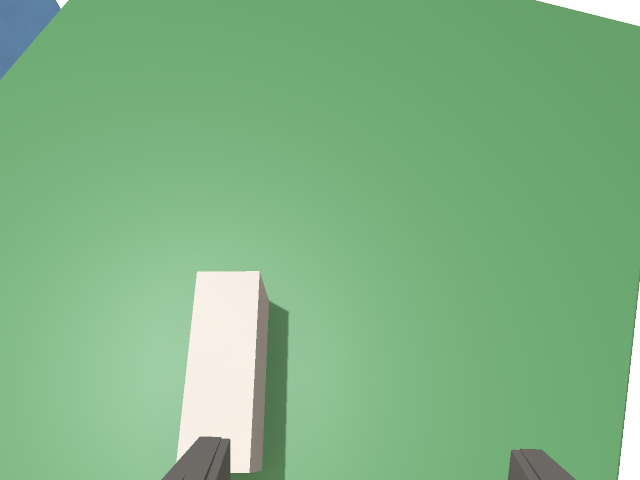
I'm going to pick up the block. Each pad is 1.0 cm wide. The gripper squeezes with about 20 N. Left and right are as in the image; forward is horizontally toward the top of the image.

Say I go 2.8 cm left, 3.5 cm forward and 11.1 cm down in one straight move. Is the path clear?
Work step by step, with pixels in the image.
Path of the gripper's tip: (368, 466) to (277, 376)
Height above the table: 19.3 cm to 8.1 cm
Nothing is in the way.
Answer: Yes.
